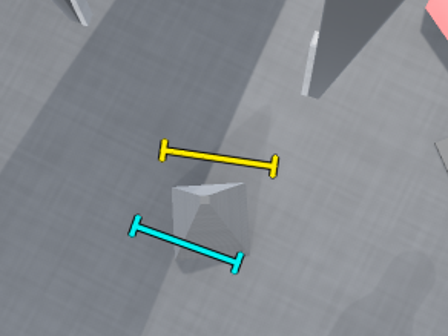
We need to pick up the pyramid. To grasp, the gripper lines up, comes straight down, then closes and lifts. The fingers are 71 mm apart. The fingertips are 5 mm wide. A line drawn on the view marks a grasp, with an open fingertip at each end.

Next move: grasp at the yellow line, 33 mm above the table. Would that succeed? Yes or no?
No
